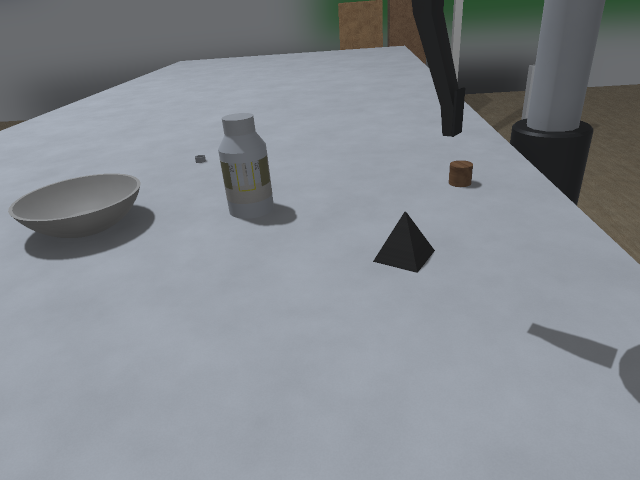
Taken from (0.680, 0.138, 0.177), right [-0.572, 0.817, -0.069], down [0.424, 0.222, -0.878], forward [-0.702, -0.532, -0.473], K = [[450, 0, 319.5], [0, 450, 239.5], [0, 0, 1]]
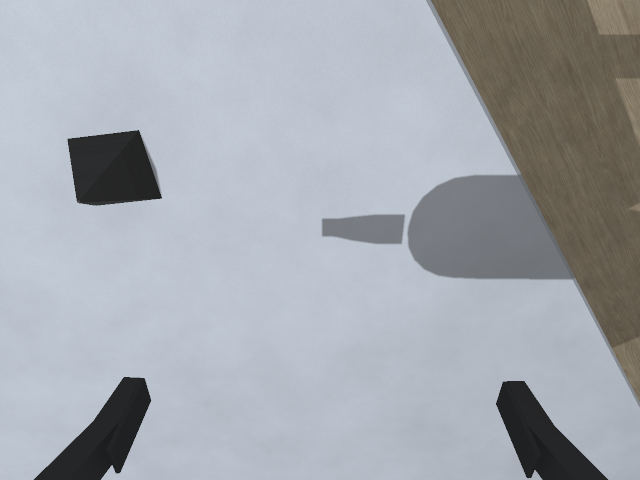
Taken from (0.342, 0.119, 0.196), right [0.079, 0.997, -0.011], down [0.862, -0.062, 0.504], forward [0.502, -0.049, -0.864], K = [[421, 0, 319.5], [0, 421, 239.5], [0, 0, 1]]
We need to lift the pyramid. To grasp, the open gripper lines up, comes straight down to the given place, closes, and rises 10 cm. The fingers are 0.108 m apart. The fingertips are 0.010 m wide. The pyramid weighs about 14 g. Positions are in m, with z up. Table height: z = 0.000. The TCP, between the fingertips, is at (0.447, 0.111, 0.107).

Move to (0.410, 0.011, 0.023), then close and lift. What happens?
It's held firmly, and lifts cleanly.

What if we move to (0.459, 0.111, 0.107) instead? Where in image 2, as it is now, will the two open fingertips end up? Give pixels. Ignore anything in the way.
(159, 415) and (493, 418)

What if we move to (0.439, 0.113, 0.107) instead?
(147, 371) and (508, 374)

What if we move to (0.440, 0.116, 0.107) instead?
(159, 373) and (519, 376)

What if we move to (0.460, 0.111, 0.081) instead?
(183, 356) and (469, 358)

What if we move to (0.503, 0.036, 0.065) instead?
(57, 405) and (287, 407)

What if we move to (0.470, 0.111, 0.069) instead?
(197, 354) and (458, 356)

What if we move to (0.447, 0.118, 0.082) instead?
(193, 332) and (495, 335)
